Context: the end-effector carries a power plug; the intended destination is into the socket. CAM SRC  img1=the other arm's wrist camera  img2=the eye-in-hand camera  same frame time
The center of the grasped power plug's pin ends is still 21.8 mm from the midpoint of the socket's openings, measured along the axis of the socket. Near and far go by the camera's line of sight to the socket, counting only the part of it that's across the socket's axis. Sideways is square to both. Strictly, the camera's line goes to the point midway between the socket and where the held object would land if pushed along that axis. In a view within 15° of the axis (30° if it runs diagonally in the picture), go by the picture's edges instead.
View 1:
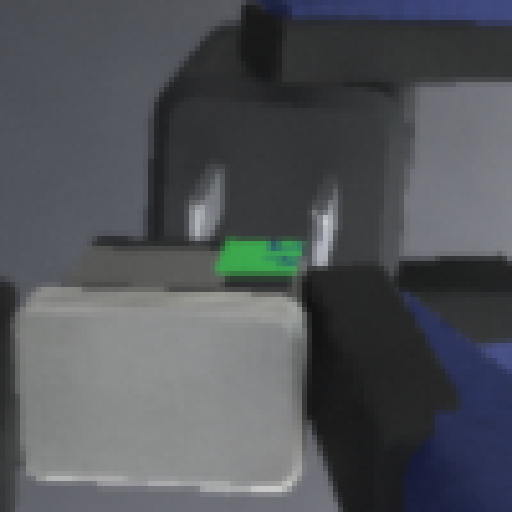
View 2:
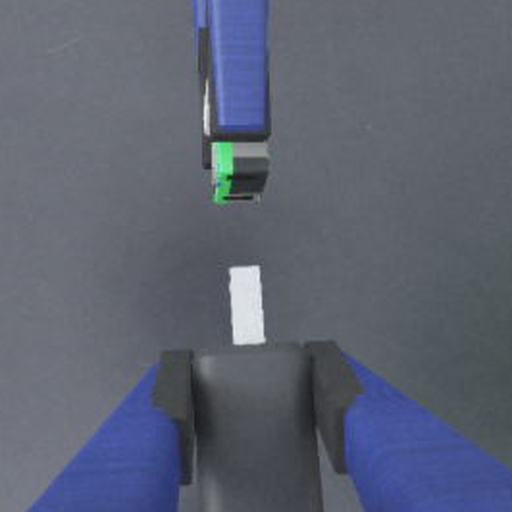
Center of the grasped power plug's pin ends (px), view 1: [254, 238]
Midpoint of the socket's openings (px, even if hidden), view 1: [201, 299]
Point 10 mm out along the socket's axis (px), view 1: [216, 265]
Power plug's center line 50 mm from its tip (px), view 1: [300, 126]
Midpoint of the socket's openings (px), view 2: [240, 188]
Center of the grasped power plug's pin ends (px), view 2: [243, 274]
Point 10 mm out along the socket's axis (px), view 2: [243, 228]
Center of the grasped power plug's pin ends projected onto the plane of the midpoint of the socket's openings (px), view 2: [237, 184]
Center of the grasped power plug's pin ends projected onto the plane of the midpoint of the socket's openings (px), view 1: [225, 309]
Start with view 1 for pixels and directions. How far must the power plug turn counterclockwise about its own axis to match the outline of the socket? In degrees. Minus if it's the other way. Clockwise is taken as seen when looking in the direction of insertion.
-5
